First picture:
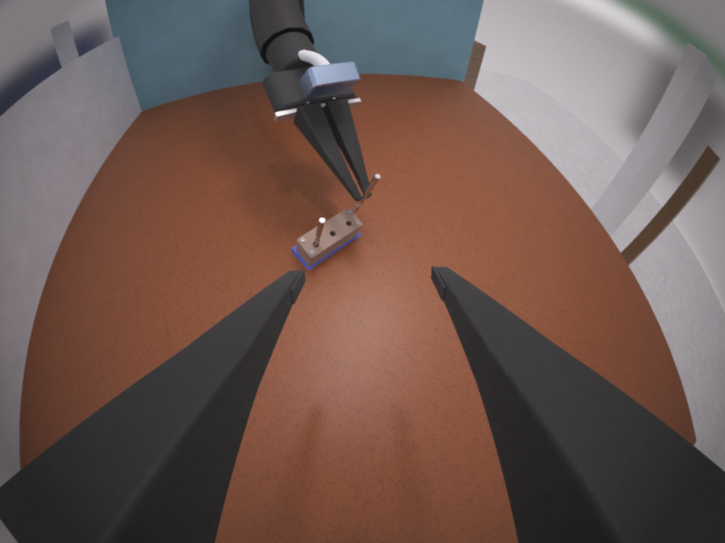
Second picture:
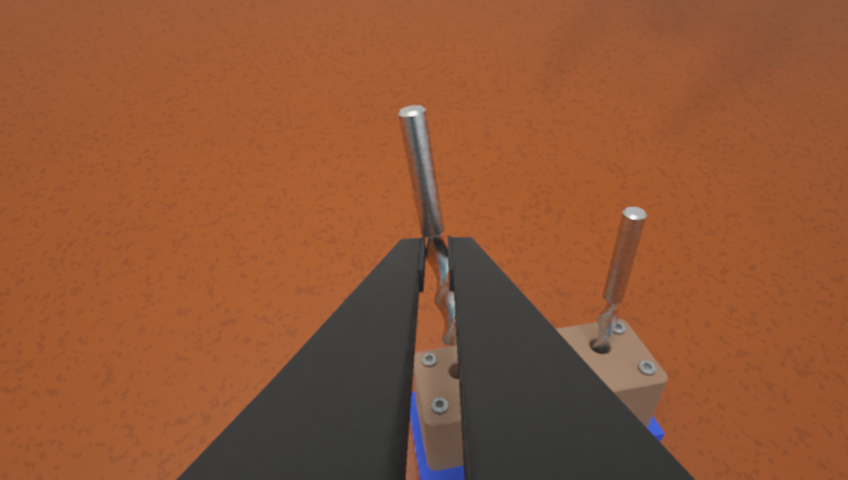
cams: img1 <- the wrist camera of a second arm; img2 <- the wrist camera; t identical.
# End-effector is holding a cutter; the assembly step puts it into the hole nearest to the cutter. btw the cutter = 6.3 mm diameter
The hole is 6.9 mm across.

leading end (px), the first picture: x=352, y=213
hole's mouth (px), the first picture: x=348, y=223
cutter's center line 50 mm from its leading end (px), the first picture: x=369, y=188
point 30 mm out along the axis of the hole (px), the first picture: x=354, y=210
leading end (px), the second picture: x=452, y=342
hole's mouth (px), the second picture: x=458, y=370
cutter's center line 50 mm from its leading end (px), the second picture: x=426, y=196
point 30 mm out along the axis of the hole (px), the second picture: x=458, y=303
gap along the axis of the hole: 16.5 mm
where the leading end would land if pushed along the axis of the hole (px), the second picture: x=452, y=376
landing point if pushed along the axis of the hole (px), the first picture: x=349, y=220
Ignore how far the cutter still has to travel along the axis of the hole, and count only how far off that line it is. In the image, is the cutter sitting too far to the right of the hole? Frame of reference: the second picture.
No
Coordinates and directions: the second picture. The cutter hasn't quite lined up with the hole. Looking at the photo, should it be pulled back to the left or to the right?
It should be pulled back to the right.
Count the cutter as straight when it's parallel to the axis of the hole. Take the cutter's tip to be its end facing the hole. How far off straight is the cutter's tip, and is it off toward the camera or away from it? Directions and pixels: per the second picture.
2°, toward the camera
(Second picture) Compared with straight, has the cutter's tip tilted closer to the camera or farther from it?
Closer to the camera.
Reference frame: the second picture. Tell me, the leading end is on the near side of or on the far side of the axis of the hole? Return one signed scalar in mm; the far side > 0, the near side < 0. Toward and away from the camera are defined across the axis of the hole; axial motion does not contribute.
-2.8
